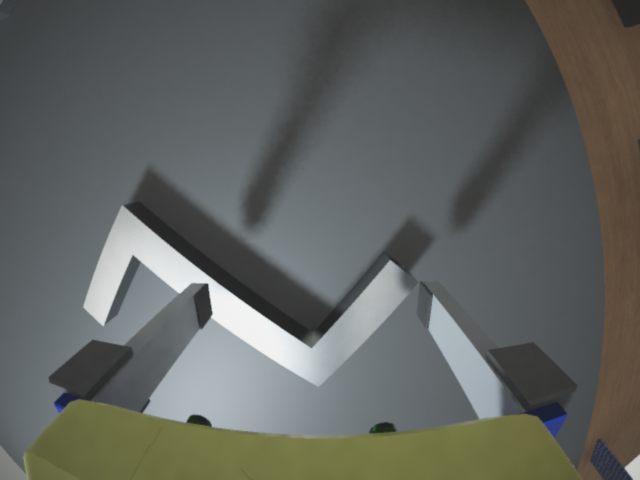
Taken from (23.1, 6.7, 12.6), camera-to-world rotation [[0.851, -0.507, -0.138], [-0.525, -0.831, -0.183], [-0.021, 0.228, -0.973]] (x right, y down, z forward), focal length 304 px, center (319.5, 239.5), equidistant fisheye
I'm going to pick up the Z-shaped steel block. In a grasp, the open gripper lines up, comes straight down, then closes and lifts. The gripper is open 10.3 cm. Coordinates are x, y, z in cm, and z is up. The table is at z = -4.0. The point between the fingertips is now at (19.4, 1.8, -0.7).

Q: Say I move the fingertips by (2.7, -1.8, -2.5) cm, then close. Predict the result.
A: It swings in the fingers, since they grip too far from its center of mass.

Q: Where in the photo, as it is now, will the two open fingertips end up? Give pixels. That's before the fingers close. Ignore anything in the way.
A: (281, 284) and (457, 280)

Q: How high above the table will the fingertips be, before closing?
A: 0.7 cm
